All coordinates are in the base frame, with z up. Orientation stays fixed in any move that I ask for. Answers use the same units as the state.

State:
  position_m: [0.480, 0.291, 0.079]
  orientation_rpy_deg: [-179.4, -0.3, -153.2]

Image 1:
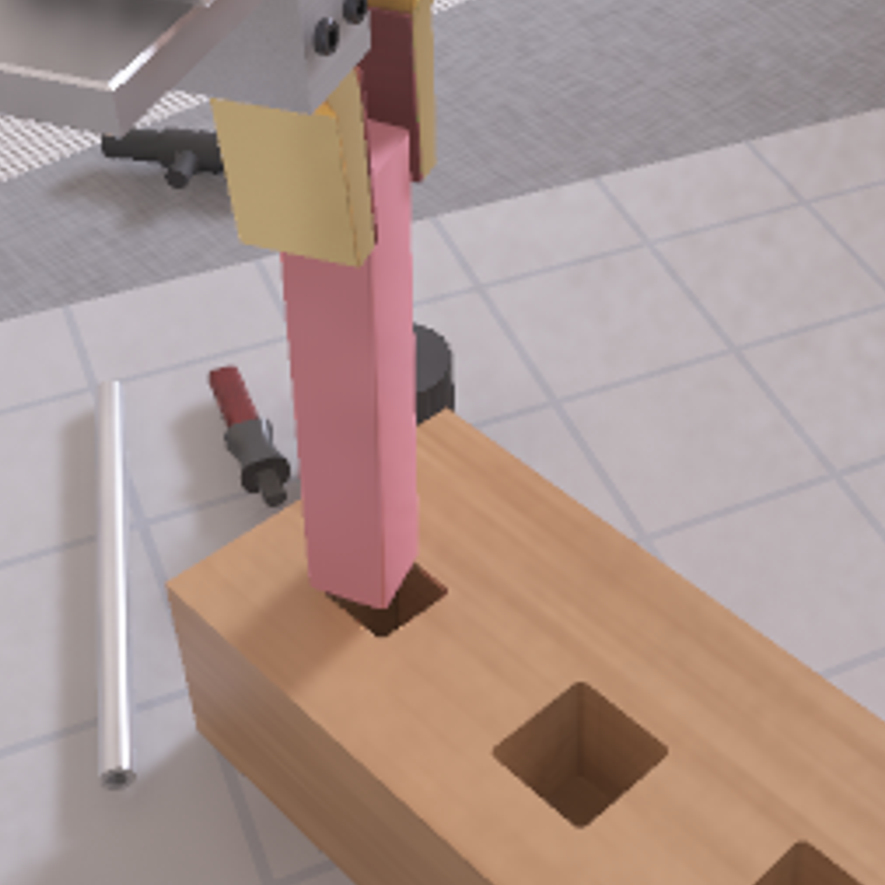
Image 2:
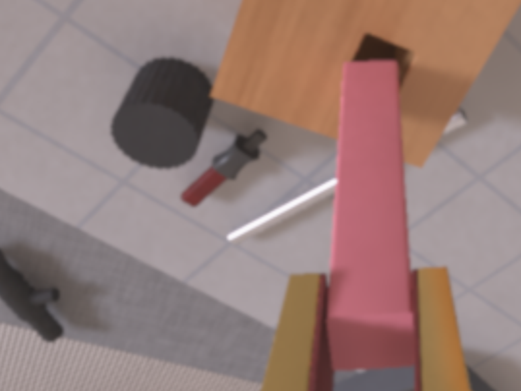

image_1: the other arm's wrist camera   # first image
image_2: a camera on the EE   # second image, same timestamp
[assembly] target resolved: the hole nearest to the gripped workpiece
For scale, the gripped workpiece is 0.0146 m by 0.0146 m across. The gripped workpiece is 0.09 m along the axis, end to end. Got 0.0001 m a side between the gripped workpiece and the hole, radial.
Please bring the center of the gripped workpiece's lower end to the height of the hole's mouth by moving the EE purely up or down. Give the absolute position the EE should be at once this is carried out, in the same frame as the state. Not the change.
[0.480, 0.291, 0.078]
